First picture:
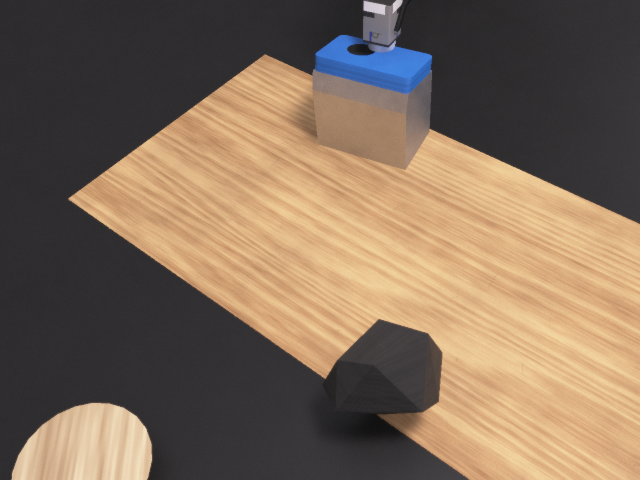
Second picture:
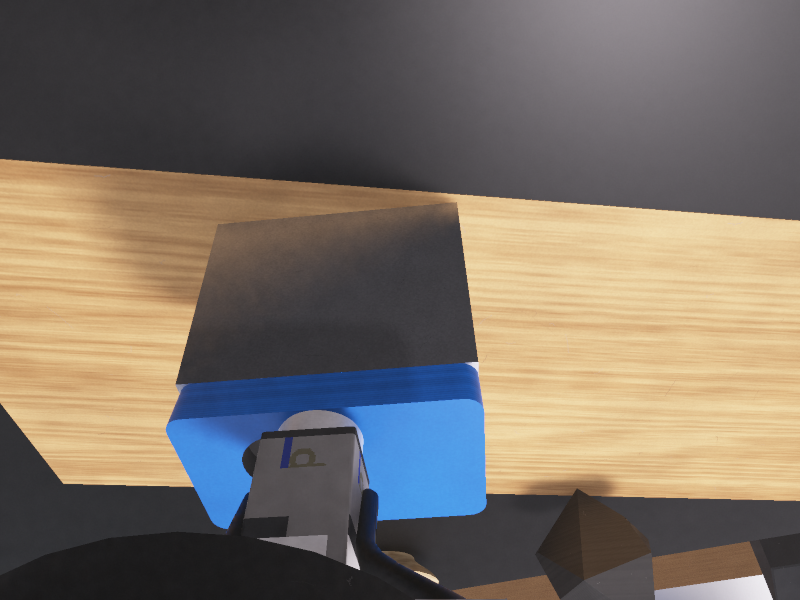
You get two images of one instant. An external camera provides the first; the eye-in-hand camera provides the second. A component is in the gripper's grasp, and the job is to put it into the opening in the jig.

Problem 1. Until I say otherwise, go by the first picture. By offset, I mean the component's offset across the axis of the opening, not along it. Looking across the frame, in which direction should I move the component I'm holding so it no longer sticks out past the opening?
To the left.
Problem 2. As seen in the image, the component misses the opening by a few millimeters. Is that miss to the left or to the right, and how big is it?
To the right, 14.0 mm
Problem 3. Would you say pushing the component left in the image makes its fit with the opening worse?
No
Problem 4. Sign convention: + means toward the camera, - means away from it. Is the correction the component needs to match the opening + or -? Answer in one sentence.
The correction is +.
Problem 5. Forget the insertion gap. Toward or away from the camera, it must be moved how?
Toward the camera
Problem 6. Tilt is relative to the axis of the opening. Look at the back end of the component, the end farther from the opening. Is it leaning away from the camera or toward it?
Toward it
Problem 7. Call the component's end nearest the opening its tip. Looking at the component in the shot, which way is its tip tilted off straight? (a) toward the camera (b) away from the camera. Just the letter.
b
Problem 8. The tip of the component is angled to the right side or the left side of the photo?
It is angled to the right side.
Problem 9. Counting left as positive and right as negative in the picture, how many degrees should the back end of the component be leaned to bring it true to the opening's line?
-2°
